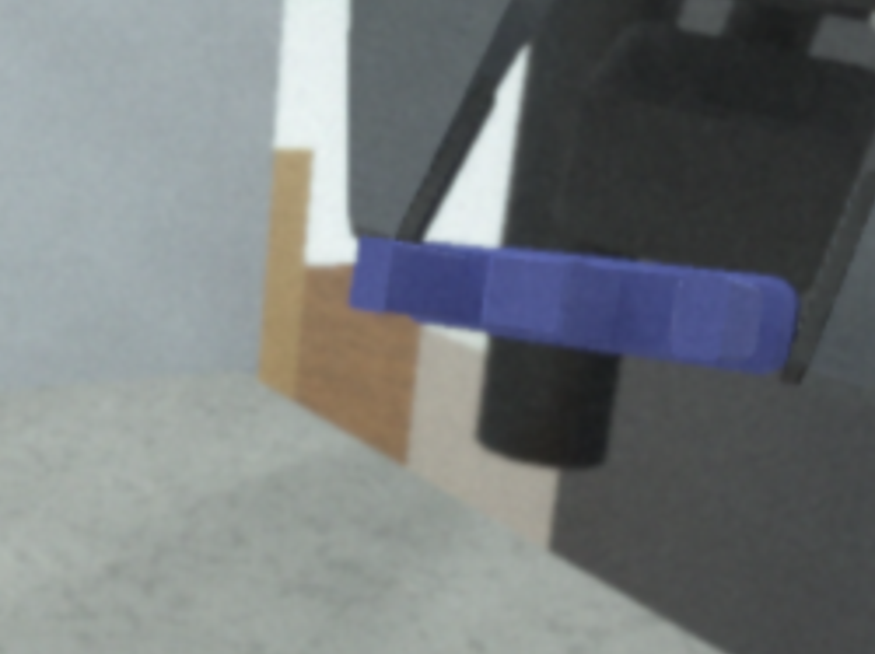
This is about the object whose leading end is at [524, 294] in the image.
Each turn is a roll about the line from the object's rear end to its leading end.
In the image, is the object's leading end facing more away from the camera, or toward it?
toward

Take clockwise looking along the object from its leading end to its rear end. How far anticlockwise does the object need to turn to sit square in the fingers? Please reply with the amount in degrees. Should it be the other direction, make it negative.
-12

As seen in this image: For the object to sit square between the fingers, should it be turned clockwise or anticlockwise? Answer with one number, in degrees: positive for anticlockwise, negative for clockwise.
-12

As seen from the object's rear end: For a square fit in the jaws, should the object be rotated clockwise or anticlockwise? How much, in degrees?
anticlockwise, 12 deg
